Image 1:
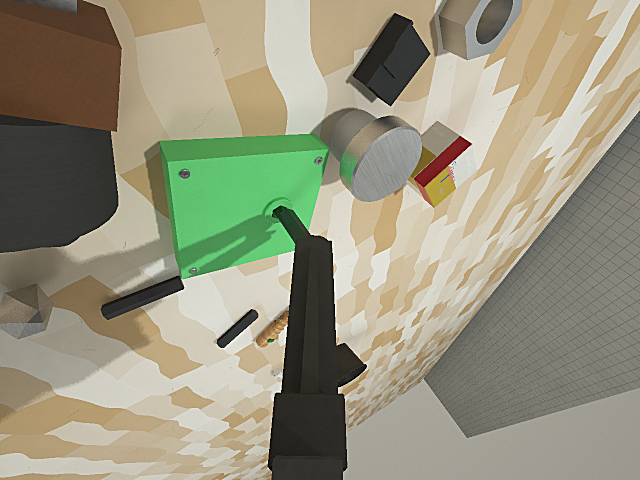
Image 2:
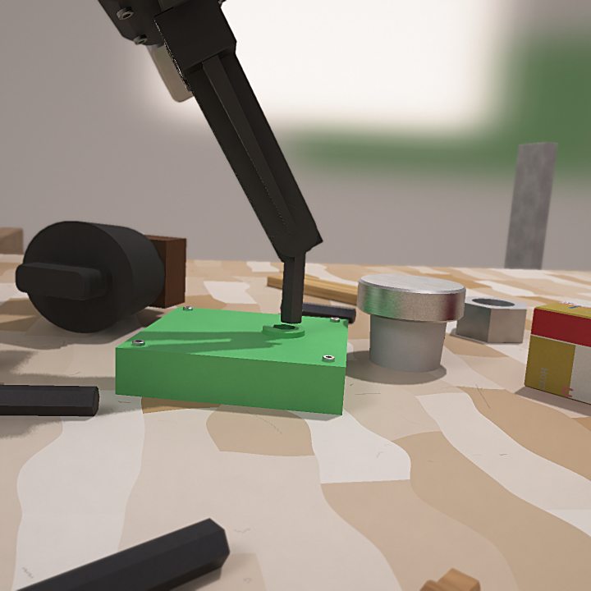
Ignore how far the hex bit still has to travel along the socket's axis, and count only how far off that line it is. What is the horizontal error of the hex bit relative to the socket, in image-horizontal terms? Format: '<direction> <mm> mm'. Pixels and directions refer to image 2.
right 2.5 mm
